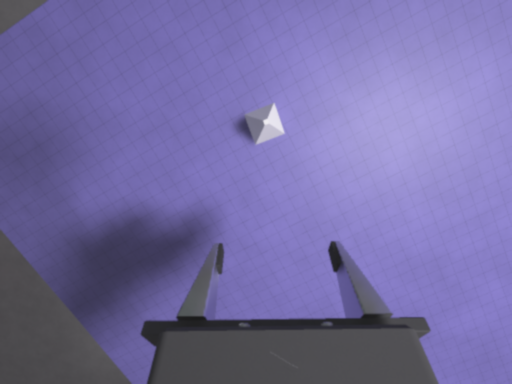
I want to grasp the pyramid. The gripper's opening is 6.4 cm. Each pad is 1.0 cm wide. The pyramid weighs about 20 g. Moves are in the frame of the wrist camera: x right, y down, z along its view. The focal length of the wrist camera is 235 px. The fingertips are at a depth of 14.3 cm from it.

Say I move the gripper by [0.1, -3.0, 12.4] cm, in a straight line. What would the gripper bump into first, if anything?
Nothing

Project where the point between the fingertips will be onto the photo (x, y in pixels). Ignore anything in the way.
[267, 194]

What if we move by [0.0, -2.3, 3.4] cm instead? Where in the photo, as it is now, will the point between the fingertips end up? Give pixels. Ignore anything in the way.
[272, 205]

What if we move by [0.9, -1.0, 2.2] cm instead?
[286, 225]
